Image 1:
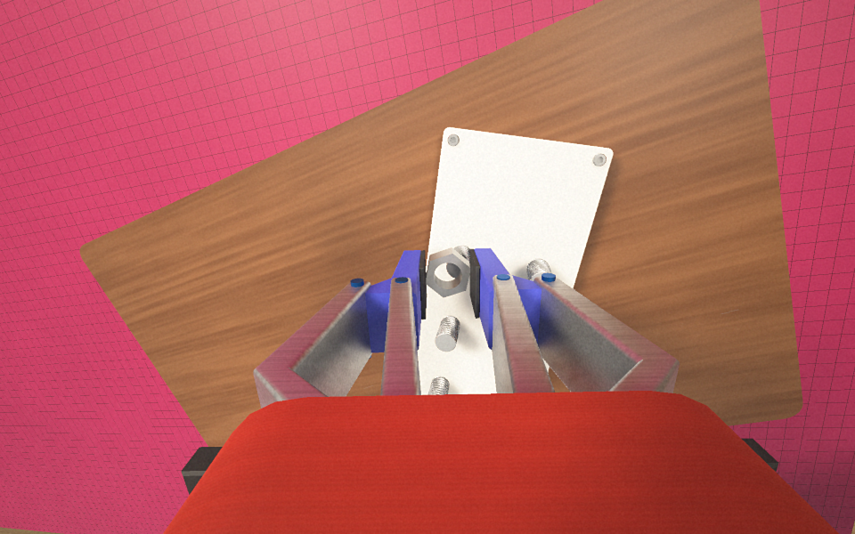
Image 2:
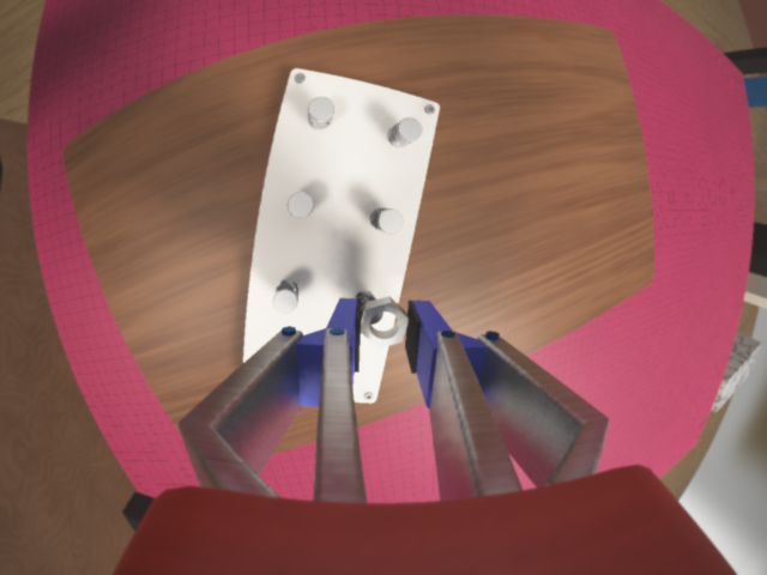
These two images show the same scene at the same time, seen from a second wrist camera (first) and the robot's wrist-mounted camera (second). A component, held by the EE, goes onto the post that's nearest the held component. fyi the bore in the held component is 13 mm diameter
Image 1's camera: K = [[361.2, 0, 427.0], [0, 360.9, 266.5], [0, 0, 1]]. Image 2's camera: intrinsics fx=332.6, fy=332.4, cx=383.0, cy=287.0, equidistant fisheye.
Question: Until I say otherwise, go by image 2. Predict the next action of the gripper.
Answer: Tilt the component's tail end 10° right, pivoting on its leading end. Shift the component 4.6 mm left and 1.1 mm up in the image. Then push it straight on.
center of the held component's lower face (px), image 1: (447, 268)
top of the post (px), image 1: (457, 268)
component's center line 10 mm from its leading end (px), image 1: (447, 276)
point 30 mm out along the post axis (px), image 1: (449, 293)
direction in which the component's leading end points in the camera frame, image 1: [0.02, -0.33, 0.94]
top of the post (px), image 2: (372, 313)
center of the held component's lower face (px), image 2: (383, 317)
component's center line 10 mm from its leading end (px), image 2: (384, 325)
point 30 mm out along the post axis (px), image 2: (387, 338)
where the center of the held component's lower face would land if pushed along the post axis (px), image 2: (381, 315)
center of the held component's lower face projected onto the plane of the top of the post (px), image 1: (448, 266)
